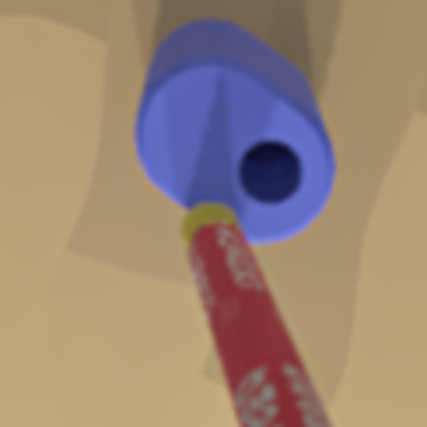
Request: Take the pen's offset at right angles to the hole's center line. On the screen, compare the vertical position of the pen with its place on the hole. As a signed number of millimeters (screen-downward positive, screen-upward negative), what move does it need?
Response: -9.2 mm
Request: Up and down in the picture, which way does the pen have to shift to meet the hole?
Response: Up
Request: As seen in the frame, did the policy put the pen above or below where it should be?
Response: Below
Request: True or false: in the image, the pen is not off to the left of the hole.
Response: False
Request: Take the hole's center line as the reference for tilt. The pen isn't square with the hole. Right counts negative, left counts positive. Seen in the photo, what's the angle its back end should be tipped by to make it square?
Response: 5°
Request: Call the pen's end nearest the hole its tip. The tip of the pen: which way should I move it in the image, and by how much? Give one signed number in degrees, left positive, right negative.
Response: -5°
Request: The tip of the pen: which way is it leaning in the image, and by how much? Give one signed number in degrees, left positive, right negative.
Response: 5°
